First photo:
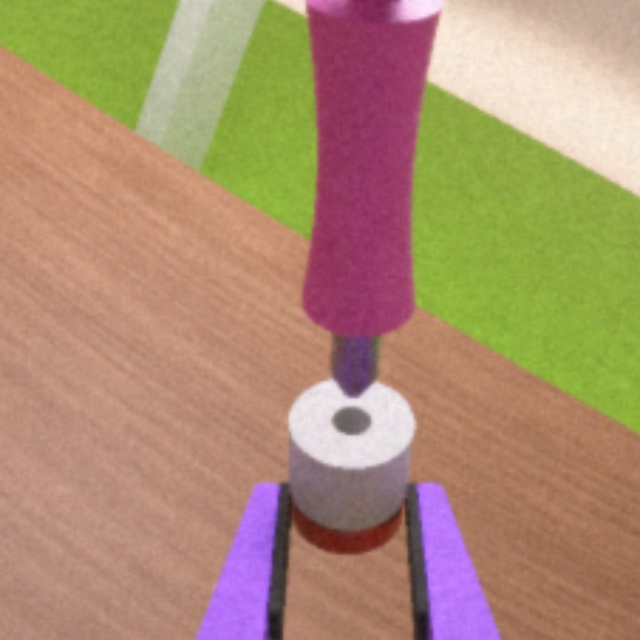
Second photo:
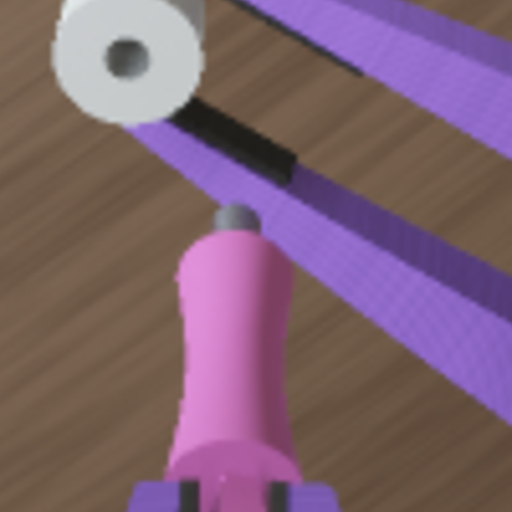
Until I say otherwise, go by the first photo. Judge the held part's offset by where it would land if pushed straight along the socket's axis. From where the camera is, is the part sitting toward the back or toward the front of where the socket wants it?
front
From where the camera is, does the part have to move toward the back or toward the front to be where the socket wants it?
back
